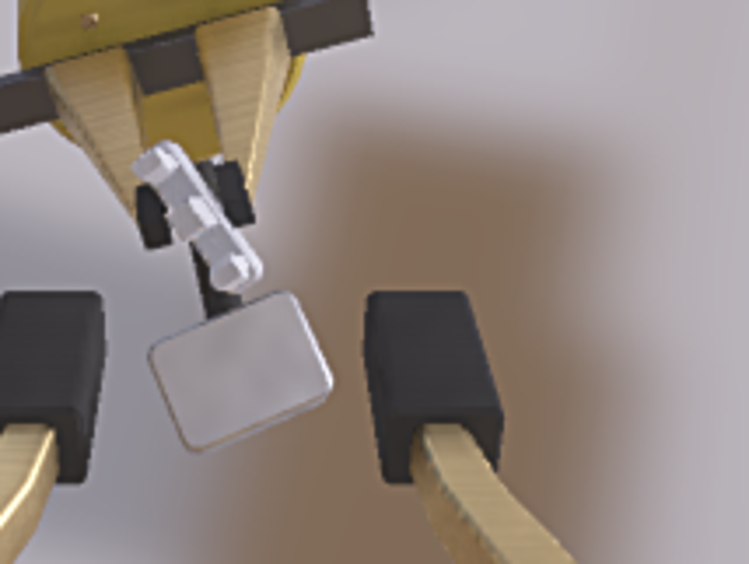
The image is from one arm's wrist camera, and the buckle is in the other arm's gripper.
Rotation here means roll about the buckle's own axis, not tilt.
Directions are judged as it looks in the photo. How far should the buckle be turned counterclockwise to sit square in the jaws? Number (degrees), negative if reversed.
-21

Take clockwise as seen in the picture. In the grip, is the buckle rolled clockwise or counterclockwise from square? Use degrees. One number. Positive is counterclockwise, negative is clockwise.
21

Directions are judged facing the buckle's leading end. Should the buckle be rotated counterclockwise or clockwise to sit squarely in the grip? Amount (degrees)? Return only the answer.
Clockwise, 21 degrees
